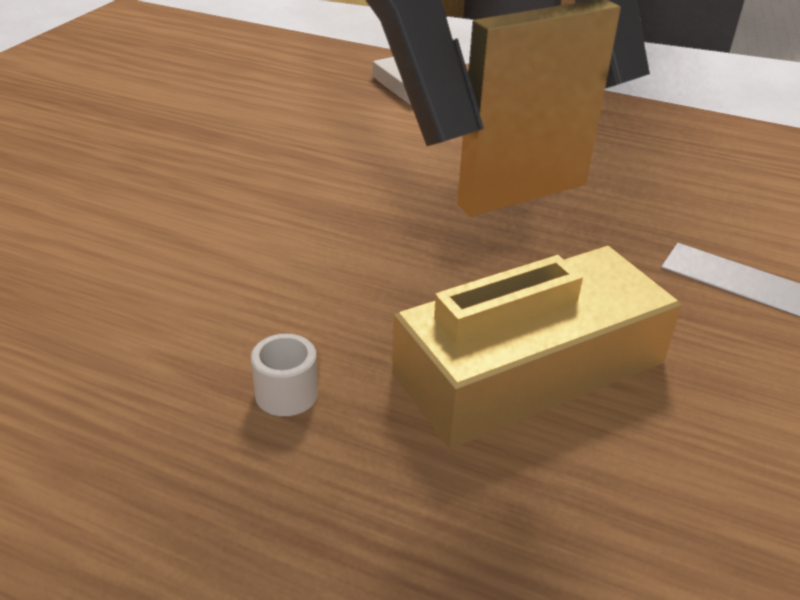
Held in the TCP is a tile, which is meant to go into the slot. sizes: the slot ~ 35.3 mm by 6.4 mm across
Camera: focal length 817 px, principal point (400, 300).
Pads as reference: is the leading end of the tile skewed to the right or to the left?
Left
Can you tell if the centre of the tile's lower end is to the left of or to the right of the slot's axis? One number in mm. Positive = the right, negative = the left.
-0.1
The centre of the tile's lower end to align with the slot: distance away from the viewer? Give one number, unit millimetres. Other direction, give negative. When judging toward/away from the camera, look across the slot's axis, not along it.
0.1
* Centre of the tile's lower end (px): (523, 195)
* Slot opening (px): (510, 285)
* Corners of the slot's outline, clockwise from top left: (448, 296), (556, 262), (570, 274), (461, 310)
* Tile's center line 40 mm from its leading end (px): (545, 36)
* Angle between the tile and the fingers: 33°
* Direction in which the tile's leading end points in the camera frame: [-0.03, 0.79, 0.62]
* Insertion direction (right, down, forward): [-0.03, 0.78, 0.62]
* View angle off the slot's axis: 53°
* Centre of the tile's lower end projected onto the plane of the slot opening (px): (510, 285)
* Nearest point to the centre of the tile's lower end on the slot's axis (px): (523, 195)
